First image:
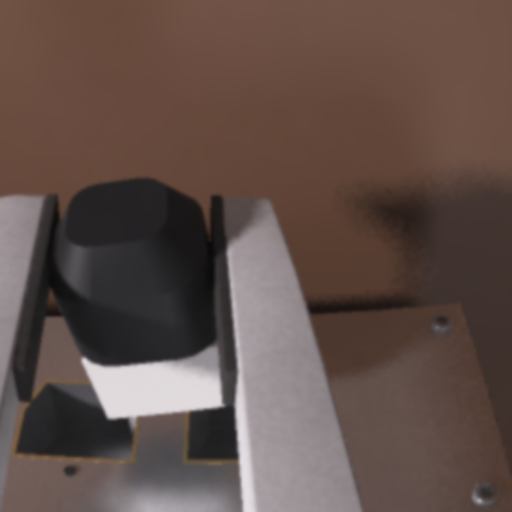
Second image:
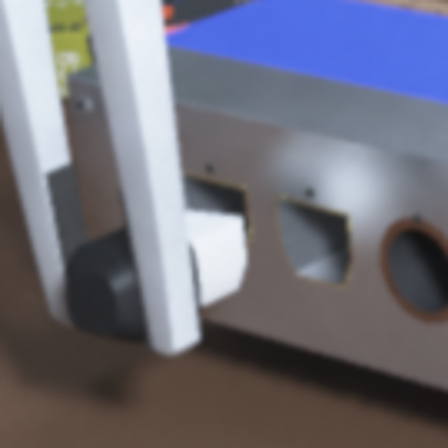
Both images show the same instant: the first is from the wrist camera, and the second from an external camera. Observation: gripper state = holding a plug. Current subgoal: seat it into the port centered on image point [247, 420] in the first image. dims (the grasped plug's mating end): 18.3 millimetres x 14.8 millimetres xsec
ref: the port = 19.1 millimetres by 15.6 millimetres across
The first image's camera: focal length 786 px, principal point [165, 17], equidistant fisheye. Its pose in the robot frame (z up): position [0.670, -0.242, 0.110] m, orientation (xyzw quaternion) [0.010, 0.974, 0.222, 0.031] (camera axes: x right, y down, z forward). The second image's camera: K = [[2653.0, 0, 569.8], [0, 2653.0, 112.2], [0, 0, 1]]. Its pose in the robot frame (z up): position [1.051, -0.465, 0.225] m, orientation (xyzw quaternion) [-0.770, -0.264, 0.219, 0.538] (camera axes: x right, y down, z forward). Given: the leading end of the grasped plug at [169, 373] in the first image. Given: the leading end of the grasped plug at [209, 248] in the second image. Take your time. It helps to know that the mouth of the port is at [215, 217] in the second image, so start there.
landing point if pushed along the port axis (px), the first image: [174, 422]
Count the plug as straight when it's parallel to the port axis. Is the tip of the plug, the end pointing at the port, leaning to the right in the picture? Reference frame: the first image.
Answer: Yes
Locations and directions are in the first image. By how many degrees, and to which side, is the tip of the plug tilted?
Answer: 7° to the right
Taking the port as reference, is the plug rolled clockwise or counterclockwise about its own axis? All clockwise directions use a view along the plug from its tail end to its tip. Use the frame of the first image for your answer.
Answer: counterclockwise
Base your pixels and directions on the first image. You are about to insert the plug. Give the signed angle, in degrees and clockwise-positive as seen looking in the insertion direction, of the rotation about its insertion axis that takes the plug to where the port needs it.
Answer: +3°
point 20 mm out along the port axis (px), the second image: [143, 249]
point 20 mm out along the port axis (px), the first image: [247, 344]
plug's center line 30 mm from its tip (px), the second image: [108, 295]
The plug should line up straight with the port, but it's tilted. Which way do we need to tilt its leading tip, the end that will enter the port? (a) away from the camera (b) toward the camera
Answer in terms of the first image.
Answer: b
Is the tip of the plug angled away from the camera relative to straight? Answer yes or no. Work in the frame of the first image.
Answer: yes
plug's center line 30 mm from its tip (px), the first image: [125, 239]
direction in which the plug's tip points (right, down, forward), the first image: [0.19, 0.86, 0.47]
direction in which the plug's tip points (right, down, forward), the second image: [0.52, -0.25, 0.82]
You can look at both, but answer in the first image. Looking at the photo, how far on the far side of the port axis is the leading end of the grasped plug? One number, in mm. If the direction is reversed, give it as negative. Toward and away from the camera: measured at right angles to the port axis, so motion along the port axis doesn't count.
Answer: 0.5
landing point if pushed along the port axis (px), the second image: [257, 226]
